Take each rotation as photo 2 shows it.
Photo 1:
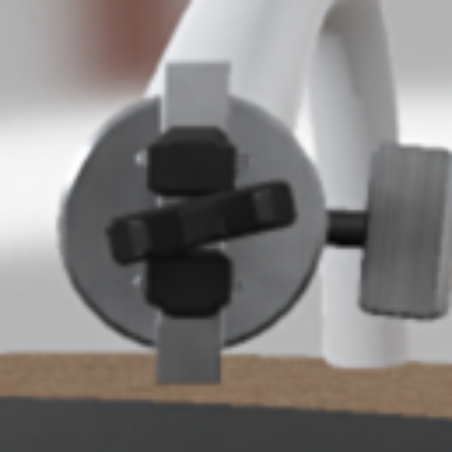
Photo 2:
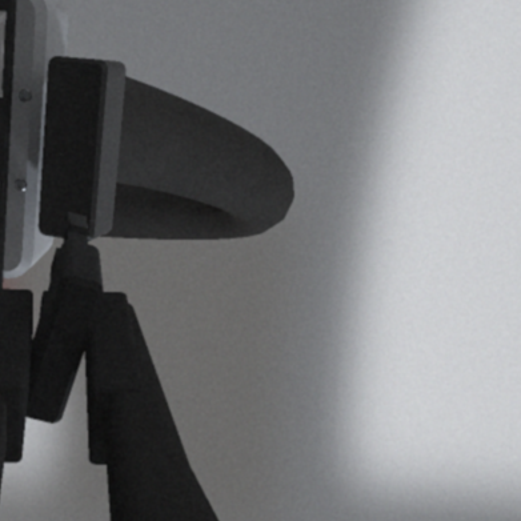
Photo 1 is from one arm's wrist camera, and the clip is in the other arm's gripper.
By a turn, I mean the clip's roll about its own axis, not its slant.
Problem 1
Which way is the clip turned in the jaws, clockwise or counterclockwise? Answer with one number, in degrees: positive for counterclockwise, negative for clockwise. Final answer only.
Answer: -14.3
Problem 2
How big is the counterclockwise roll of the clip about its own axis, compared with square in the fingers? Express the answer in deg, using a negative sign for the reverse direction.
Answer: -14.3
